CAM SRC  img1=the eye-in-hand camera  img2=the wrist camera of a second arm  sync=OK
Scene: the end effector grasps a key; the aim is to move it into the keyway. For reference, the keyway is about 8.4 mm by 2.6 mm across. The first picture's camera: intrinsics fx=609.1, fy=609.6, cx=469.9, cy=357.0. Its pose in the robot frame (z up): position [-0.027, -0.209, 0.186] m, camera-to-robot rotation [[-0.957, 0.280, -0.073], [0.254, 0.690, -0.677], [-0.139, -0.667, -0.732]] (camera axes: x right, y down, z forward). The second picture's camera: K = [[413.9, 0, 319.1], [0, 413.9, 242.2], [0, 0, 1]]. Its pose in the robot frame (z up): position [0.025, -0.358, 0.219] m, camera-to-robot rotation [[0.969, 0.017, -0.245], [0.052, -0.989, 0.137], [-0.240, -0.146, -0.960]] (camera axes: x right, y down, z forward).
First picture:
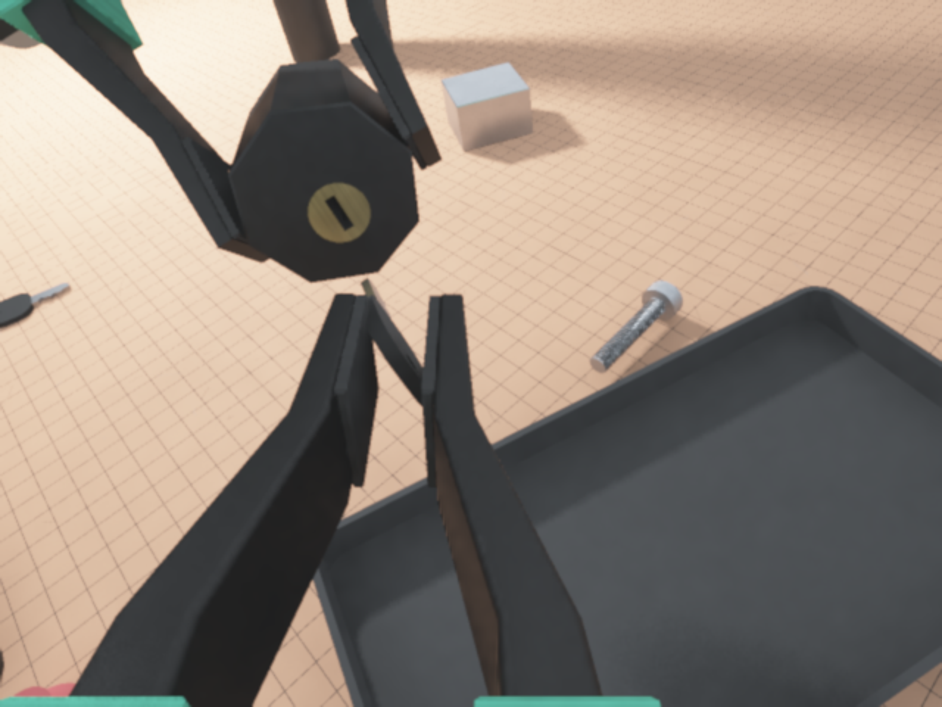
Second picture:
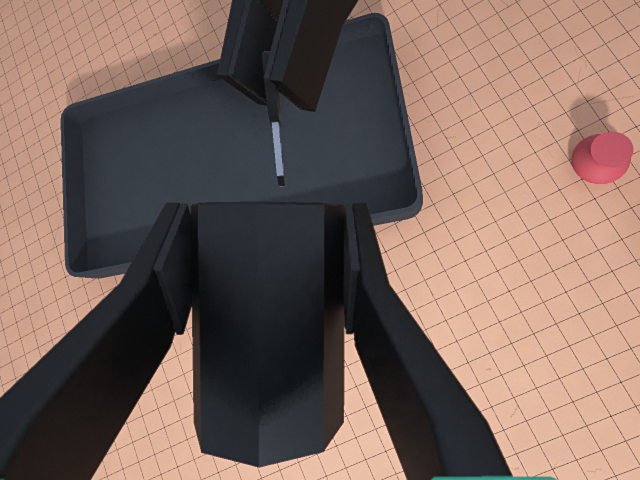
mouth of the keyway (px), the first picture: [339, 213]
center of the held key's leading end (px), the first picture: [370, 287]
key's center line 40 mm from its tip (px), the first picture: [409, 377]
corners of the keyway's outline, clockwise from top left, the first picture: [324, 200], [334, 194], [354, 225], [344, 231]
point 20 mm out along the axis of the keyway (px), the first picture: [344, 248]
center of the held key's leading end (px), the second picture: [281, 186]
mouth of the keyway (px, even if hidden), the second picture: [268, 205]
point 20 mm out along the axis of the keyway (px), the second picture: [268, 133]
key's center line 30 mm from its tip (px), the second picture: [272, 92]
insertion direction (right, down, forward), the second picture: [0.00, 1.00, 0.06]
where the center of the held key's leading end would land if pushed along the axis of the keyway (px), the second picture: [282, 206]
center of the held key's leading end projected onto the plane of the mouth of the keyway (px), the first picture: [368, 275]
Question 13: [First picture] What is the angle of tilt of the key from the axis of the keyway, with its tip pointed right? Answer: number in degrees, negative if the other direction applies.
-5
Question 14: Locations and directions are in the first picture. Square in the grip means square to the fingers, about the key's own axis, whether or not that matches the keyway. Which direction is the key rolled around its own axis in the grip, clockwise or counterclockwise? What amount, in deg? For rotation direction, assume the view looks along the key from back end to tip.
counterclockwise, 28 deg
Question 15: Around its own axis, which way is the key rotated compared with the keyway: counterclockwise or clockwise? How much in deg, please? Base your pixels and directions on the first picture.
counterclockwise, 1 deg
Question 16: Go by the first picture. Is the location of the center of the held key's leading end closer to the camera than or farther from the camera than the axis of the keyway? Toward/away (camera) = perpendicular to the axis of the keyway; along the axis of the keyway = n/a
farther
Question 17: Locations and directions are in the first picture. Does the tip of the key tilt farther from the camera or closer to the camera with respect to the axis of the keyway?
farther
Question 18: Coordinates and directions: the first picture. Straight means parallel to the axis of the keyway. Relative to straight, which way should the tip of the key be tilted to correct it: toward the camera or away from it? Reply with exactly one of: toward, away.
toward
